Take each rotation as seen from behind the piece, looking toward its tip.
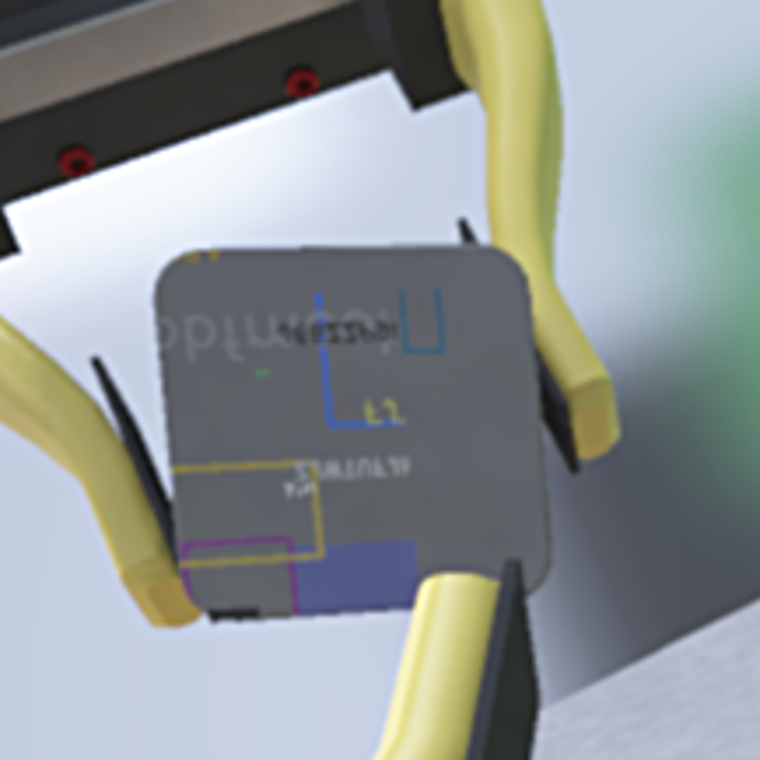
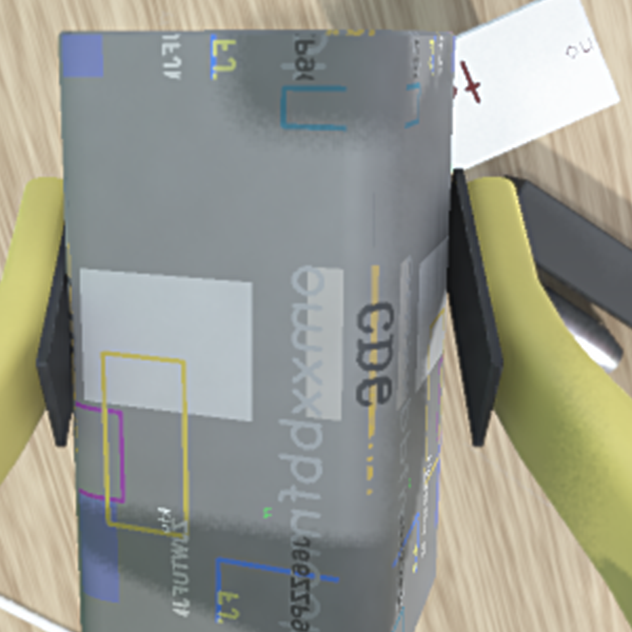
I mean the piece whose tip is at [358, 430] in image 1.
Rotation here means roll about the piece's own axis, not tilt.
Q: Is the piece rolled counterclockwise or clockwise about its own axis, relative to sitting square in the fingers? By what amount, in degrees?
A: counterclockwise, 19.2 degrees
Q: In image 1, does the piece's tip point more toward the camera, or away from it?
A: toward
